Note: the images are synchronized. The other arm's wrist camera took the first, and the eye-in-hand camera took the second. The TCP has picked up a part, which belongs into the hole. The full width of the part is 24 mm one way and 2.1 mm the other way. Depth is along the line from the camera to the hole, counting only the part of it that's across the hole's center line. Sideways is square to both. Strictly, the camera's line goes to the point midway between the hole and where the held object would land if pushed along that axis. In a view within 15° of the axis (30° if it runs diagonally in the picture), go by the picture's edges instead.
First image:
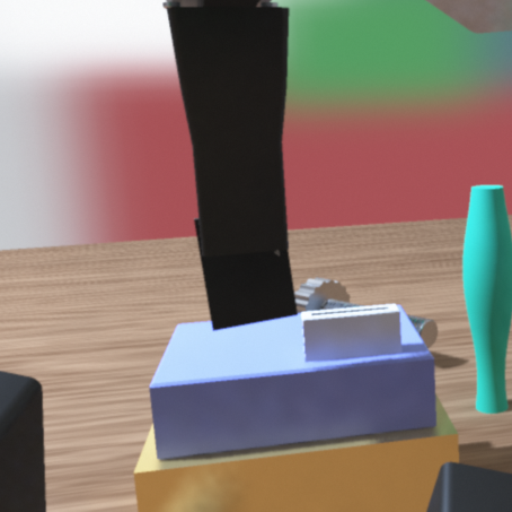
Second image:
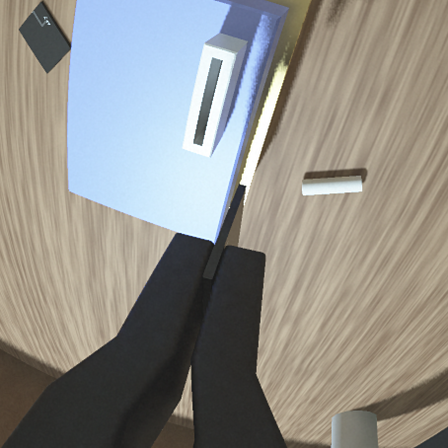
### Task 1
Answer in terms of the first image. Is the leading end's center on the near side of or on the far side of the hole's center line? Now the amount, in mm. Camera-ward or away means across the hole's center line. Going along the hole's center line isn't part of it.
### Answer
Near side, 17 mm
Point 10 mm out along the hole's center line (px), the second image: [194, 119]
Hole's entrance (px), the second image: [206, 104]
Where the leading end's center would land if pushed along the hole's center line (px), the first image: [256, 334]
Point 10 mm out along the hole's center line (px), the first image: [348, 280]
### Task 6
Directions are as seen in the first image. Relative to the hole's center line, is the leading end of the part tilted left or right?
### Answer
Right
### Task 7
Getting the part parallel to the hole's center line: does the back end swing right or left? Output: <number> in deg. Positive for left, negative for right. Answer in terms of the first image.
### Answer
-4.4
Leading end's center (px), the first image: [255, 322]
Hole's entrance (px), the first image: [350, 311]
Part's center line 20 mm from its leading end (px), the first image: [244, 254]
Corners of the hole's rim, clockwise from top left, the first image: [310, 313], [388, 306], [389, 308], [311, 315]
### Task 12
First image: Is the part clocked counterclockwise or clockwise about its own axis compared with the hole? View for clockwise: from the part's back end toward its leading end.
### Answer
Counterclockwise
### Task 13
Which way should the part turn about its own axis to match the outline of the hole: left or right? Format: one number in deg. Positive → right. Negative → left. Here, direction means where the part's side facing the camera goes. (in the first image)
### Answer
-6.0
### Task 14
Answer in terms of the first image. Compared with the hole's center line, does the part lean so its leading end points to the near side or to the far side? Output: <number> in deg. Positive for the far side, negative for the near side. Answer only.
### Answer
-1.4
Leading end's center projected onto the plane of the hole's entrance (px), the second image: [241, 208]
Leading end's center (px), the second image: [238, 216]
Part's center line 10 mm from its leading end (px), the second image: [229, 241]
